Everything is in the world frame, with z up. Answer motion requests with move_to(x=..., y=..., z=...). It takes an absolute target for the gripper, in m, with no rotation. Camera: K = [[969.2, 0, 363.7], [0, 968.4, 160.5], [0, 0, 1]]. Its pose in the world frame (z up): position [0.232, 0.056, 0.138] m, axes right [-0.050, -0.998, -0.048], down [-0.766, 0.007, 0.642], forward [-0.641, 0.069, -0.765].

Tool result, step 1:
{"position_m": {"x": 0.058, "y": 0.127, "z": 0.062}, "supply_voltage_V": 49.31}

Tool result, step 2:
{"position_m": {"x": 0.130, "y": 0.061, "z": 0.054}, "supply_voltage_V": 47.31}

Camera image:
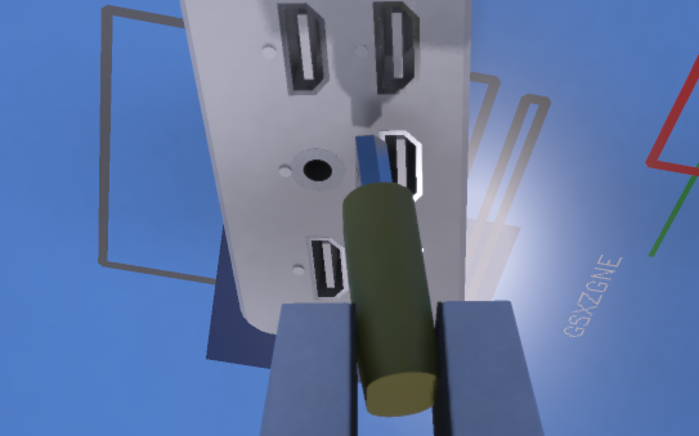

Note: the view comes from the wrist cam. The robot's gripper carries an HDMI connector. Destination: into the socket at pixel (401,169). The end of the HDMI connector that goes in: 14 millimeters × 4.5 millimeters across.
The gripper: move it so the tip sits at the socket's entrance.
move_to(x=0.121, y=0.057, z=0.046)
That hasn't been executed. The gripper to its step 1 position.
move_to(x=0.058, y=0.127, z=0.062)
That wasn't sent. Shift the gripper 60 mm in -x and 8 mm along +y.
move_to(x=0.070, y=0.069, z=0.054)
